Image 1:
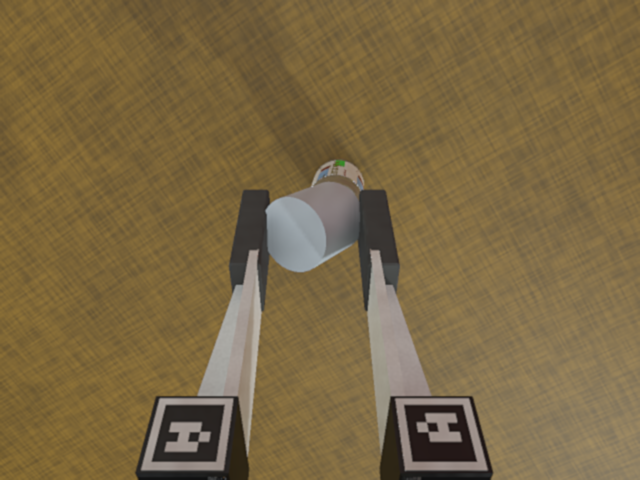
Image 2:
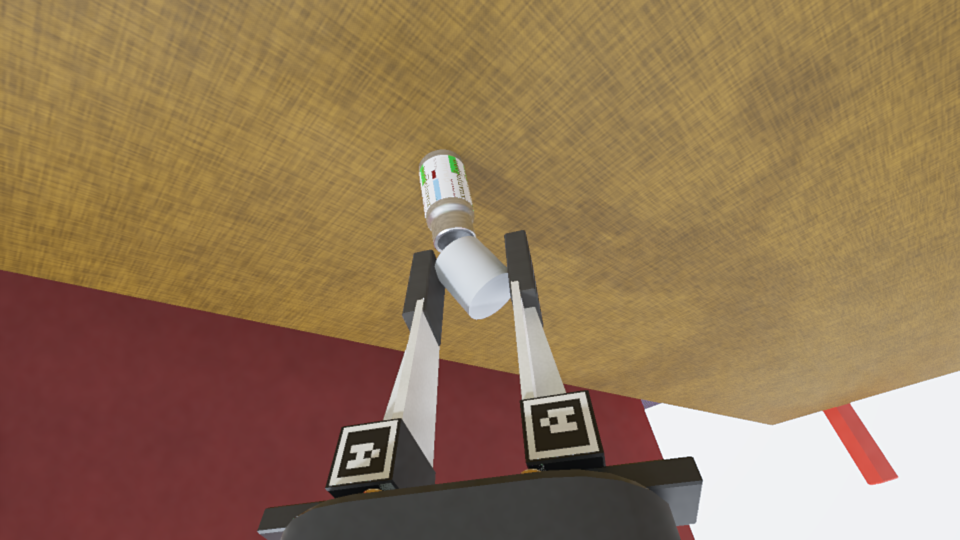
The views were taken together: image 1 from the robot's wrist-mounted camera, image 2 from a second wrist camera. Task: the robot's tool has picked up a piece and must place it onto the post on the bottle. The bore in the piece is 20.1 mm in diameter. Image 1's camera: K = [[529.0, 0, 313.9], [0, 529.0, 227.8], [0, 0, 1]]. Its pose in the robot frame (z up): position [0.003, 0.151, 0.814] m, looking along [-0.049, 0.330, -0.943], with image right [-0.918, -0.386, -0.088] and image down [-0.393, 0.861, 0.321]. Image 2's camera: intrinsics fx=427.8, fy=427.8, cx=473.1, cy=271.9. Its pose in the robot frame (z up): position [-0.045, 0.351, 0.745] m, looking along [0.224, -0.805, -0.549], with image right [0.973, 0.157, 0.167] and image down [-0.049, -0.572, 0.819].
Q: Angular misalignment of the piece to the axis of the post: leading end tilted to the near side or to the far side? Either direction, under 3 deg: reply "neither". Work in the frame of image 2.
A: Far side
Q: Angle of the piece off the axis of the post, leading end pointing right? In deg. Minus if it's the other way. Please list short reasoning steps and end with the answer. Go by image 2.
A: Leading end at [457, 258]
20 mm back along its center line: [485, 288]
If it were straight, that would be at [465, 298]
The difference has a component of 22.3 px right
At about 2.48 px/mm, that's 22.3 / 2.48 = 9.0 mm
Its rear end leans asin(9.0 / 20) = 27° that way, so its leading end points left
Answer: -27
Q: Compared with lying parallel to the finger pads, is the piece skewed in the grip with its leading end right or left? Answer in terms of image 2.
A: Left
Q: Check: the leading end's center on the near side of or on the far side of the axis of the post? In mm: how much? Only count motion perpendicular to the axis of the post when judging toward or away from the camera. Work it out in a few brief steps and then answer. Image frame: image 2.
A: Image 2: leading end at [457, 258], post at [455, 242]
Image 1: leading end at [333, 215], post at [333, 214]
Let g be the gap along the axis, d the offset away from image 2's camera, and s the offset to the right in image 2
s ≈ -0.1 mm
In image 2 it looks 7.2 mm out along the axis: 0.79 g + 0.61 d = 7.2
In image 1 it looks 0.4 mm out along the axis: 0.3 g - 0.95 d = 0.4
Solving: g = 7.6 mm, d = 2.0 mm
Answer: 2.0 mm to the far side
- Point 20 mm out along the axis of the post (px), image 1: [329, 232]
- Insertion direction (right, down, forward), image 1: [0.09, -0.32, 0.94]
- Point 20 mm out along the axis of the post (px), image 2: [462, 280]
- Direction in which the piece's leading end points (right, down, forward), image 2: [-0.59, -0.62, 0.52]
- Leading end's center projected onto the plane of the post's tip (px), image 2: [455, 244]
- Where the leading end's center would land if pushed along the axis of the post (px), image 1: [334, 209]
